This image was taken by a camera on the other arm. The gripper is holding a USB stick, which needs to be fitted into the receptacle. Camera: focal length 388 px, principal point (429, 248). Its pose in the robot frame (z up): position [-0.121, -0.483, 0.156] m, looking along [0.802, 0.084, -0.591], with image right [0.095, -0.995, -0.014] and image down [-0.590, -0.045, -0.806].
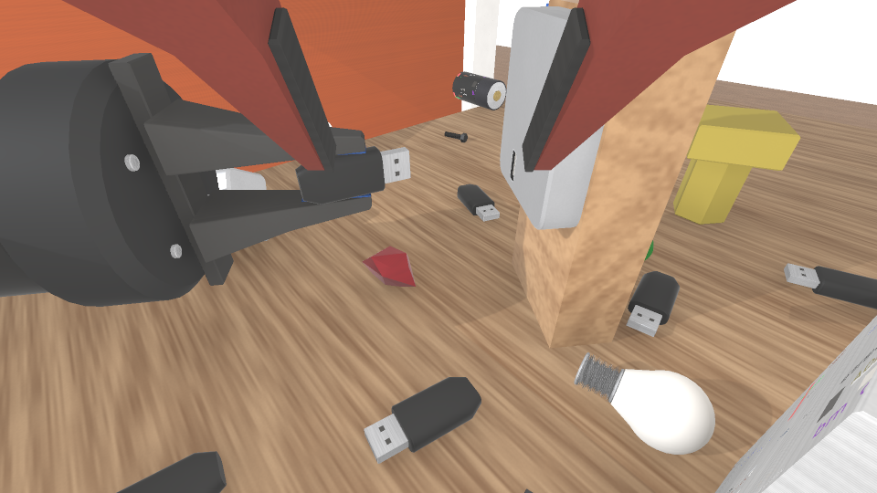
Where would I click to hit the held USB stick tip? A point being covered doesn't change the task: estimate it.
(408, 162)
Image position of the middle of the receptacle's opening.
(513, 165)
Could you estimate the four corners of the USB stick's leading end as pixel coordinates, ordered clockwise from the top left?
(405, 146), (409, 150), (411, 178), (406, 174)
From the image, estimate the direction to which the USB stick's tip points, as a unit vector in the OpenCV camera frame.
[0.91, -0.26, 0.32]
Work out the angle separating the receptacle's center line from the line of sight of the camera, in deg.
73
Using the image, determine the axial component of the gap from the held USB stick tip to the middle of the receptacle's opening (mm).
44.1
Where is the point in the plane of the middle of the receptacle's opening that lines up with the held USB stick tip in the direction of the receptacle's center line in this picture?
(514, 156)
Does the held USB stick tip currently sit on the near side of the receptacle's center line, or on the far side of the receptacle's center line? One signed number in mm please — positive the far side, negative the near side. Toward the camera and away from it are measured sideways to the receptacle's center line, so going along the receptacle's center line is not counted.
-1.4
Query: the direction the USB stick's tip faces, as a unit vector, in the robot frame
[0.50, -0.87, 0.01]
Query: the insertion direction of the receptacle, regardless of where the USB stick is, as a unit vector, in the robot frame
[0.20, -0.98, 0.00]
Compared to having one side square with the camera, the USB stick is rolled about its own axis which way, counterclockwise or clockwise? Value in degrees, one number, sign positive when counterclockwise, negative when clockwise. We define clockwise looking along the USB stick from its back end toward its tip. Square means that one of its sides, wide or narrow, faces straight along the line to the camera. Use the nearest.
-25
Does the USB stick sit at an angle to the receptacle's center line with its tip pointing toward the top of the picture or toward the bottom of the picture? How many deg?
8° up
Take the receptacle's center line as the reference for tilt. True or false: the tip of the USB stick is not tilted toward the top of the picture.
False
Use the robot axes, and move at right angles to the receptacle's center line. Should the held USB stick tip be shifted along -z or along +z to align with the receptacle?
-z
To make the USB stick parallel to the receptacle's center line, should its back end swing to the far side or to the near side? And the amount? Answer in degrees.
17° to the far side
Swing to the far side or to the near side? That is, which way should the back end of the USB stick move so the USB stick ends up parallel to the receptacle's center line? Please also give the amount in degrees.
17° to the far side
